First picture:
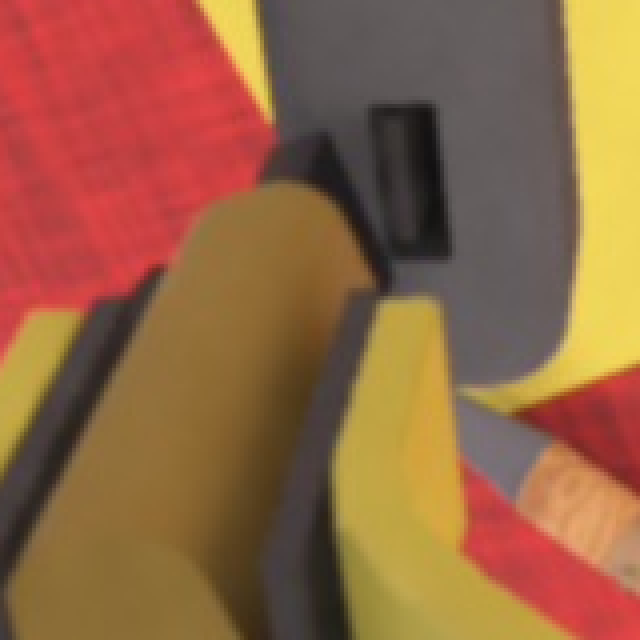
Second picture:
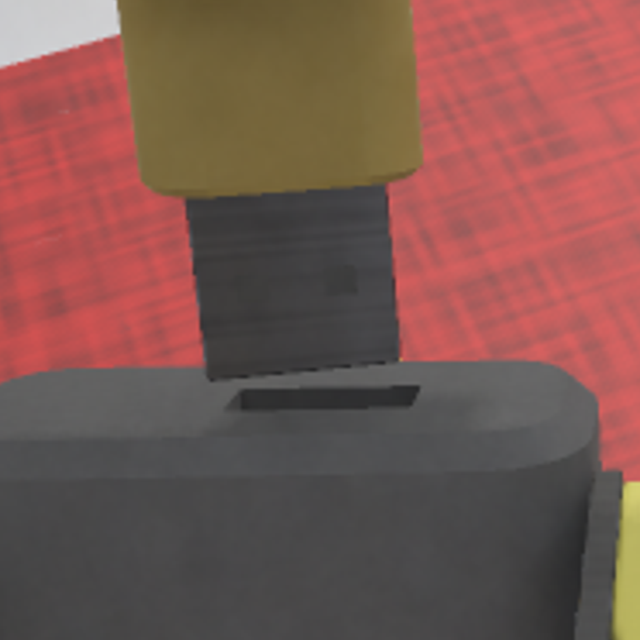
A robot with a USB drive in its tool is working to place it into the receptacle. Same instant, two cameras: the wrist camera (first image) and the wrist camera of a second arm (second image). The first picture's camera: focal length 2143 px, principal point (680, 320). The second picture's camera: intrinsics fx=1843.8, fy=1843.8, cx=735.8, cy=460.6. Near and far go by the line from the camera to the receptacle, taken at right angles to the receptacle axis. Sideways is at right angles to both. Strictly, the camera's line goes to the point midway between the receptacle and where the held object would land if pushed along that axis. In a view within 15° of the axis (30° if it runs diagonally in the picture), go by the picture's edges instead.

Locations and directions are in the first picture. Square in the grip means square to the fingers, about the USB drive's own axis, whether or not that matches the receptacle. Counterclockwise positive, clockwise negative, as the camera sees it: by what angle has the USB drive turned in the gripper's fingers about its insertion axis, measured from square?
16.2°
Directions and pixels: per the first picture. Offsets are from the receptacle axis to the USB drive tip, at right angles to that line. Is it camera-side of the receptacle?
No.
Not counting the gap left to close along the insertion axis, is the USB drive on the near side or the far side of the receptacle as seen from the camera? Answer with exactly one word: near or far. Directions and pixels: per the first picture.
far
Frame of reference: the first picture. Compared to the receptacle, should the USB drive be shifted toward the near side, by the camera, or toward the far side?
Toward the near side, 1.9 mm.
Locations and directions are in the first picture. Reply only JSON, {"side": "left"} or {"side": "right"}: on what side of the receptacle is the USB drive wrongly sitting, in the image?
{"side": "left"}
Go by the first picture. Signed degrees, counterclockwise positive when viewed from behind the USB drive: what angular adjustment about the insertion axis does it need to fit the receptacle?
-16.2
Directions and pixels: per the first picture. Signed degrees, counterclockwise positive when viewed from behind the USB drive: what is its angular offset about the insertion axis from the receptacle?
+16.2
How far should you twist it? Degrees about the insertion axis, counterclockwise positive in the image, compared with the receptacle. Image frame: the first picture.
-16.2
